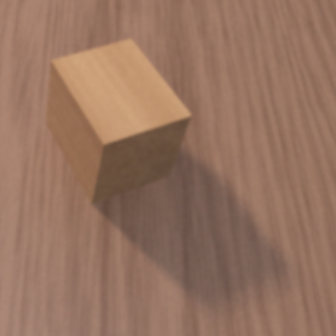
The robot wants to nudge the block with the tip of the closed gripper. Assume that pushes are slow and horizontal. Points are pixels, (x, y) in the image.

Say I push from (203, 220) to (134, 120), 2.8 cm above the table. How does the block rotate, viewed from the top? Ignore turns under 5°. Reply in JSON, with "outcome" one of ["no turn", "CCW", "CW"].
{"outcome": "no turn"}
